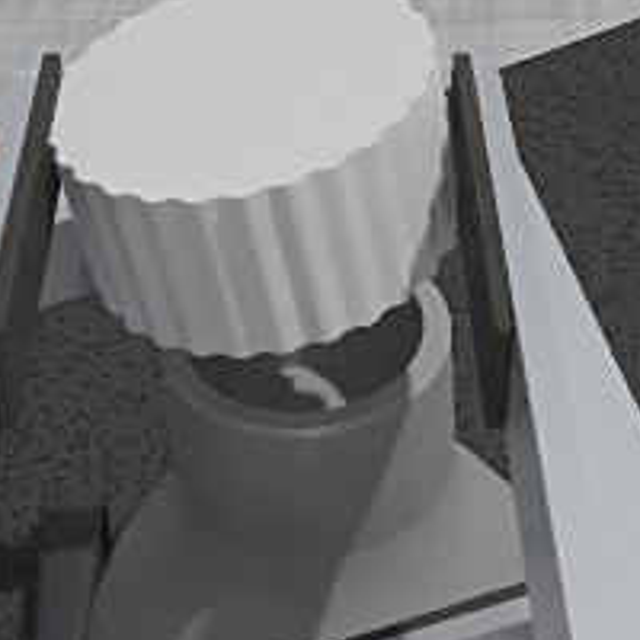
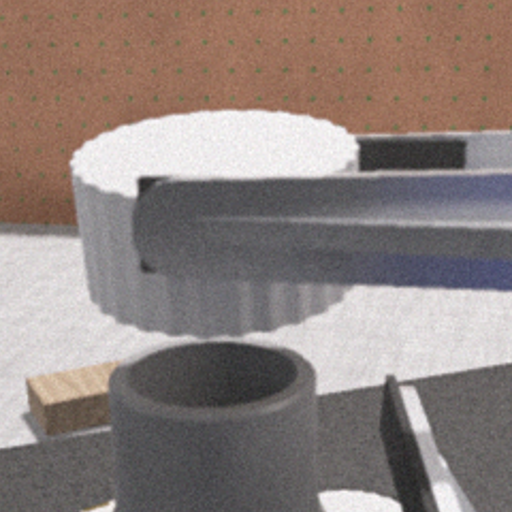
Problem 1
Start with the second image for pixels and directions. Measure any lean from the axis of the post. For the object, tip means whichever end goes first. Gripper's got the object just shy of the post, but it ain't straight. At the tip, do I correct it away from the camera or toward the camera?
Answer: Toward

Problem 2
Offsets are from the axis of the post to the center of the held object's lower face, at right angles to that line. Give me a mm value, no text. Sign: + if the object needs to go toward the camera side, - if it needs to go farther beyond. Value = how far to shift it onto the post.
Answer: -2

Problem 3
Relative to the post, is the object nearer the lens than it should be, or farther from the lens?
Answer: Nearer

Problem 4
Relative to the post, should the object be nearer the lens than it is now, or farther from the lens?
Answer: Farther

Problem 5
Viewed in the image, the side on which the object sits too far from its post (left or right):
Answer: Right

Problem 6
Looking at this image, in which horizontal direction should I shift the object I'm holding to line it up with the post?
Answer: To the left.
